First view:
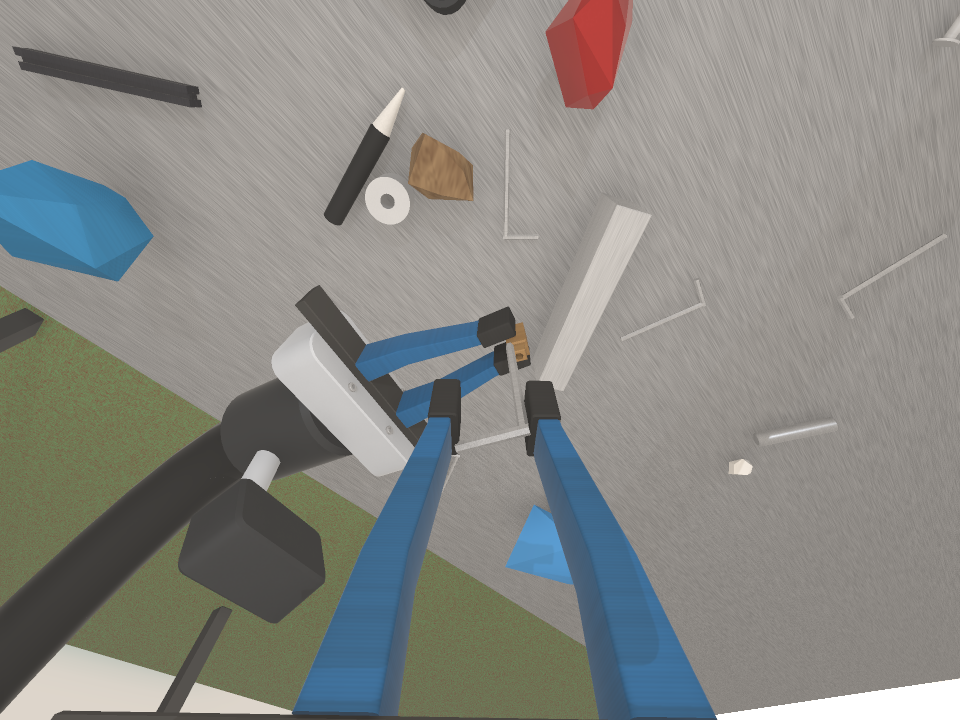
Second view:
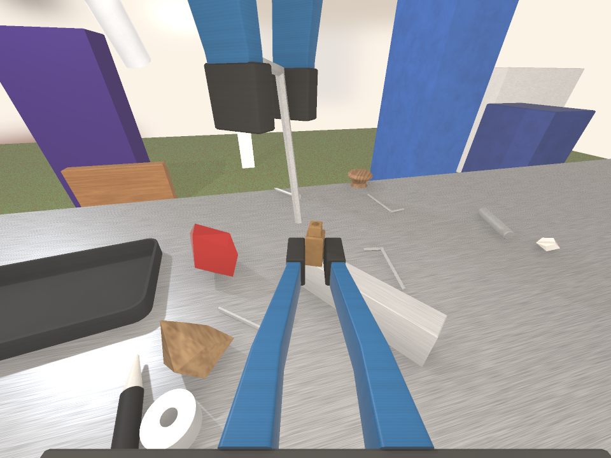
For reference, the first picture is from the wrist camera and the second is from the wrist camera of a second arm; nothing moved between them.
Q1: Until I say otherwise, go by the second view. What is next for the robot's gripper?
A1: Swing the held Allen key's rear end 6° right and 4° towards the camera, pivoting on its tip. Shift the held Allen key 8.3 mm right and 1.5 mm away from the camera. Then slide it straight in.
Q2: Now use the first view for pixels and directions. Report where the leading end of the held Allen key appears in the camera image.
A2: [509, 345]
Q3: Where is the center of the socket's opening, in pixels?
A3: [519, 356]
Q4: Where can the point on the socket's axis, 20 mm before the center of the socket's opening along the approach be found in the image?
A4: [522, 382]
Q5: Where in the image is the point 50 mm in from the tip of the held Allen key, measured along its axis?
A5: [519, 407]
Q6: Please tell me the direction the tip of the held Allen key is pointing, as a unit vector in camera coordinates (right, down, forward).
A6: [0.00, -0.44, 0.90]
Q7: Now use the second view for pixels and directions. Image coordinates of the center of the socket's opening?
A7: [315, 223]
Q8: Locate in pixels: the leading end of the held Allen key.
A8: [298, 222]
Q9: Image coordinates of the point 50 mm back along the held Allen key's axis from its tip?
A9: [284, 108]
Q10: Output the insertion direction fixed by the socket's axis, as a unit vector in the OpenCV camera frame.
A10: [-0.01, 0.85, 0.53]
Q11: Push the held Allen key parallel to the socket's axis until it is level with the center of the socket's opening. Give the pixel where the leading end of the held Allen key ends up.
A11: [298, 225]
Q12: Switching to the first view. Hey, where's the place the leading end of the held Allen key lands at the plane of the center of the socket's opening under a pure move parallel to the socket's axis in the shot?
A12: [509, 343]
